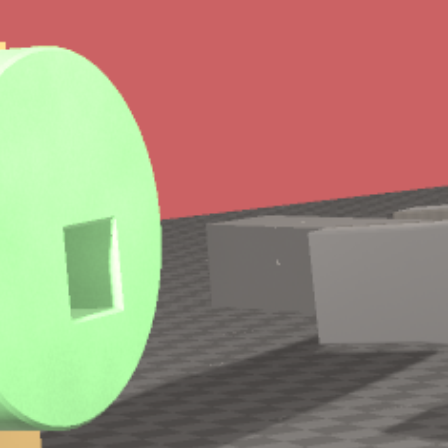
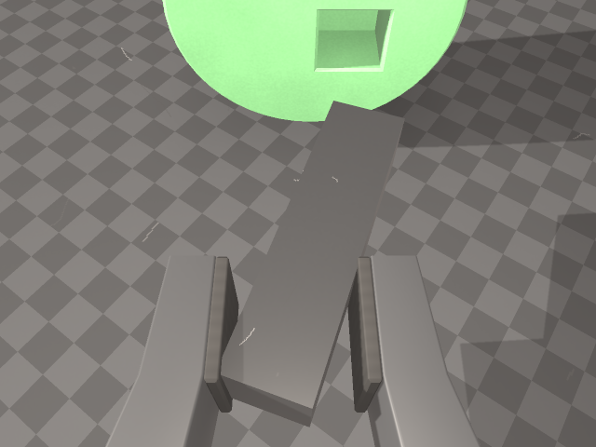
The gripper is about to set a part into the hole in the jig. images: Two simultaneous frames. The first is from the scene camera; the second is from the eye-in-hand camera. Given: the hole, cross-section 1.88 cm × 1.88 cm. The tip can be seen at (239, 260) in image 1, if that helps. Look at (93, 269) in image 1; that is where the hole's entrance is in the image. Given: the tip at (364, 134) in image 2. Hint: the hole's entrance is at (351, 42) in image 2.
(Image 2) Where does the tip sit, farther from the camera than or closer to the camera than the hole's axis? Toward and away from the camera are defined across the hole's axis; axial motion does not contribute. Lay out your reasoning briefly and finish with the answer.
Image 2: tip at (364, 134), hole at (351, 42)
Image 1: tip at (239, 260), hole at (93, 269)
Let g be the gap along the axis, d the offset away from image 2's camera, and s the offset to the right in image 2
s ≈ 0.7 mm
In image 2 it looks 20.9 mm out along the axis: 0.61 g + 0.79 d = 20.9
In image 1 it looks -0.9 mm across the axis (down is positive): 0.96 d - 0.29 s = -0.9
Solving: g = 35.2 mm, d = -0.7 mm
Answer: closer

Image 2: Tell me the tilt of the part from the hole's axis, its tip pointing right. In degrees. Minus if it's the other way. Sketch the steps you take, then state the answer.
Tip at (364, 134)
50 mm back along its center line: (294, 324)
If it were straight, that would be at (385, 337)
The difference has a component of 89.6 px left
At about 5.4 px/mm, that's 89.6 / 5.4 = 16.6 mm
Its rear end leans asin(16.6 / 50) = 19° that way, so its tip points right
Answer: 19

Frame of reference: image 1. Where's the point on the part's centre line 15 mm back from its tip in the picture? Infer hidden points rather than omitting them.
(288, 262)

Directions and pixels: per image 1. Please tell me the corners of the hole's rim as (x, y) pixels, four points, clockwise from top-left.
(65, 229), (113, 220), (121, 307), (73, 320)

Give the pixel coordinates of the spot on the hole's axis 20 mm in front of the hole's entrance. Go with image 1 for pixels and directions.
(174, 266)

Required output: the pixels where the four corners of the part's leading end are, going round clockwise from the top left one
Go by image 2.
(333, 100), (404, 118), (392, 165), (329, 148)

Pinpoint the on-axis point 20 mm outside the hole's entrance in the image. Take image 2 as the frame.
(356, 92)

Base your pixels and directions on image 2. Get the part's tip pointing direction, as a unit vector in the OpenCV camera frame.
[0.33, -0.80, 0.50]

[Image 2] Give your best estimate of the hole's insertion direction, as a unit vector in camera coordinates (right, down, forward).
[0.00, -0.84, 0.54]

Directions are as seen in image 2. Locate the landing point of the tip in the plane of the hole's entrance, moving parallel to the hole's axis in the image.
(354, 39)

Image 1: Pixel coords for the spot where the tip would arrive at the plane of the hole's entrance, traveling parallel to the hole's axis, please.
(95, 265)

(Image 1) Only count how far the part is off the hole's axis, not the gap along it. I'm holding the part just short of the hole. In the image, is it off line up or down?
up

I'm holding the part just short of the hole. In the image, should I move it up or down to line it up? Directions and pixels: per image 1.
down
